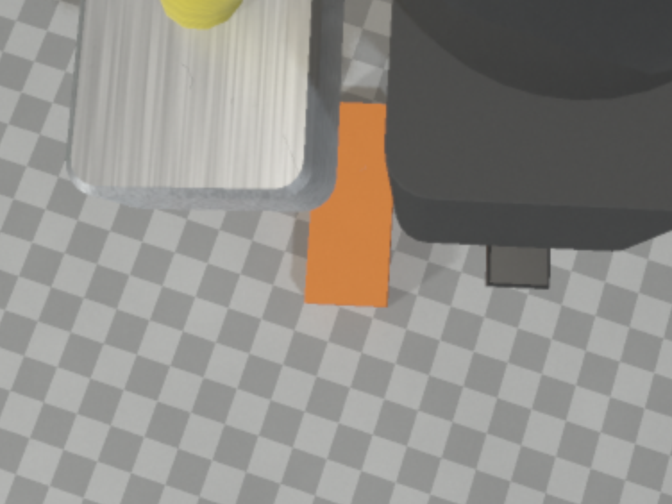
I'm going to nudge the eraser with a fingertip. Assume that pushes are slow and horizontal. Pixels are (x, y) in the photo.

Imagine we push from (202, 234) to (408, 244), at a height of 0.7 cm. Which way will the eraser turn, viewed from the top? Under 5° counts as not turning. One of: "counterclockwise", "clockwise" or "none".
counterclockwise
